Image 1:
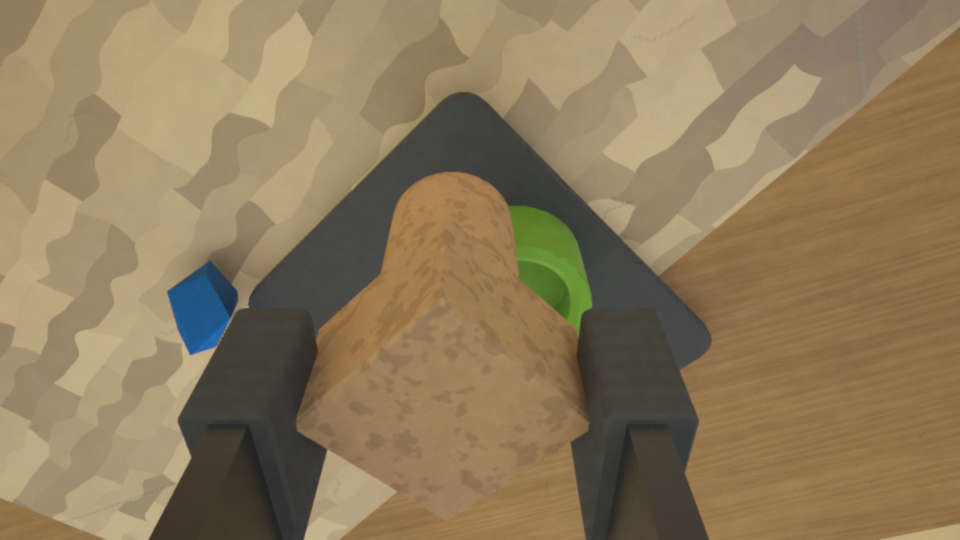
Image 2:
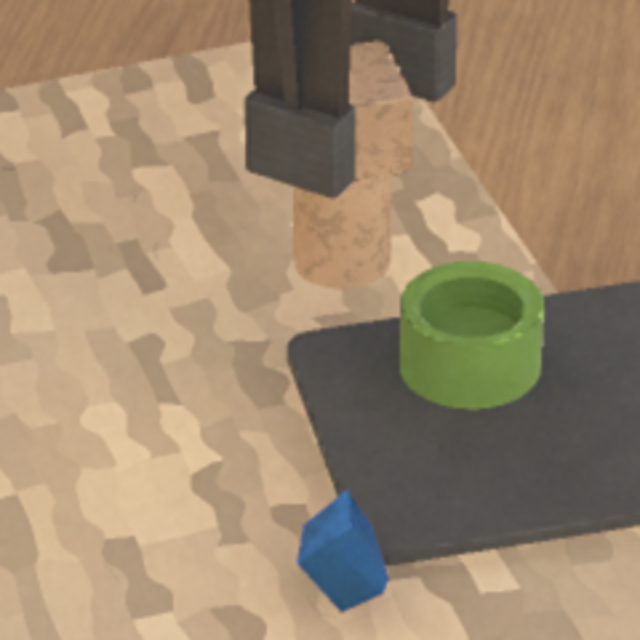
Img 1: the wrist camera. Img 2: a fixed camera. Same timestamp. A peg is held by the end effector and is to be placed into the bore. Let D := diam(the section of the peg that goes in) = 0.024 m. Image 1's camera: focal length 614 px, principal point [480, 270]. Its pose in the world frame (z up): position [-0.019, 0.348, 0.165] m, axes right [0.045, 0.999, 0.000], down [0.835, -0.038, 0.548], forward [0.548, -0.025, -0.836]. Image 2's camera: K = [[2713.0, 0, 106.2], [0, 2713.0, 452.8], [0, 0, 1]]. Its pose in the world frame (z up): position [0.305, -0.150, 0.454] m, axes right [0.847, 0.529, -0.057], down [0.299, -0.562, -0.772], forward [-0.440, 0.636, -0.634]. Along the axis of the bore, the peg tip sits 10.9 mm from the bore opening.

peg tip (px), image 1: [452, 227]
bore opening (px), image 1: [517, 310]
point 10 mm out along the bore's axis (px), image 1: [519, 336]
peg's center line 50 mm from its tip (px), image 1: [445, 408]
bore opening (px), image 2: [471, 301]
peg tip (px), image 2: [342, 261]
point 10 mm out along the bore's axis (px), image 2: [473, 268]
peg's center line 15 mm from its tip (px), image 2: [341, 211]
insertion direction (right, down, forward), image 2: [0.06, 0.77, 0.63]
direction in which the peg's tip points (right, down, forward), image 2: [0.06, 0.78, 0.62]
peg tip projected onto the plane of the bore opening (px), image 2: [342, 296]
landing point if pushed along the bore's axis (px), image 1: [454, 202]

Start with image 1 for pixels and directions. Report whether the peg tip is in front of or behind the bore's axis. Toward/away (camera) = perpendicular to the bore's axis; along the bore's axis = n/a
in front

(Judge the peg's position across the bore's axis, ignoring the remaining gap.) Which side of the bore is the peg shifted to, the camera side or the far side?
The camera side, 29.4 mm.

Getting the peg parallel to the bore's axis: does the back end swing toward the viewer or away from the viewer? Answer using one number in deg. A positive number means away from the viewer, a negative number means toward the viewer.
0.7

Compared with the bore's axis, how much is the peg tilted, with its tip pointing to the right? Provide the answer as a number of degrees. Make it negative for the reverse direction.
-1.0

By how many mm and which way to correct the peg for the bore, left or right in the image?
13.9 mm right

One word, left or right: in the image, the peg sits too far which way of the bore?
left

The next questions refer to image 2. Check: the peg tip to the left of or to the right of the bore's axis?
left

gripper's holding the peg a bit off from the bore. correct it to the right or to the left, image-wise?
to the right
